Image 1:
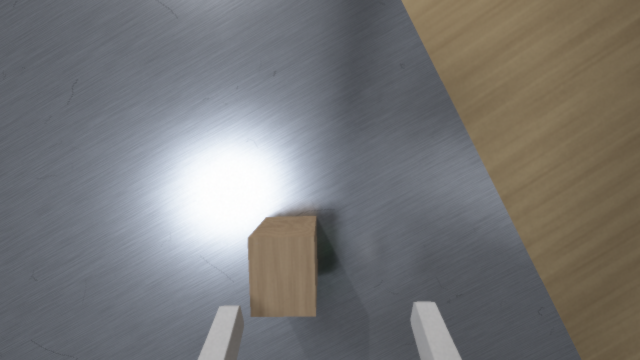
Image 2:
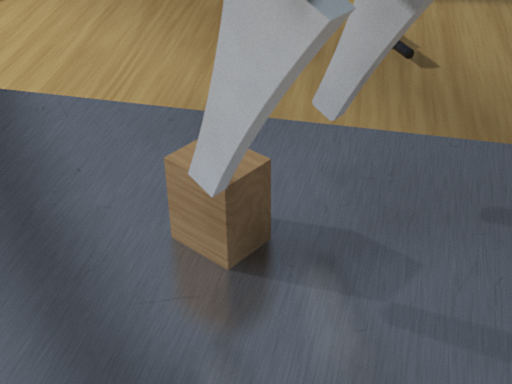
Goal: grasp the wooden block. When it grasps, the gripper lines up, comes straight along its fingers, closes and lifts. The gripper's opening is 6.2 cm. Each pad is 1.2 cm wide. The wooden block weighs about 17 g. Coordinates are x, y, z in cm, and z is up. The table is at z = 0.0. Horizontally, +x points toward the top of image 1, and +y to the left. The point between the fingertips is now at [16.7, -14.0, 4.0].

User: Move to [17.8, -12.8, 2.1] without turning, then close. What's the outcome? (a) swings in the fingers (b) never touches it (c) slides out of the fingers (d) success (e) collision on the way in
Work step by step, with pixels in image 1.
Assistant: Open fingertips: [225, 266] and [371, 263]
Their height above the table: 2.1 cm
Way in: clear.
The fingers overlap it by 2.0 cm from their tips.
Width at the pads: 2.4 cm
Once gripped, the pads press on it head-on.
Weight: about 17 g
Center of mass: [287, 260]
The pads can hold that.
Answer: d

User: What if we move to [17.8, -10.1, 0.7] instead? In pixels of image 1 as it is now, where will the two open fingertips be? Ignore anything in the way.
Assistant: [177, 254] and [309, 251]
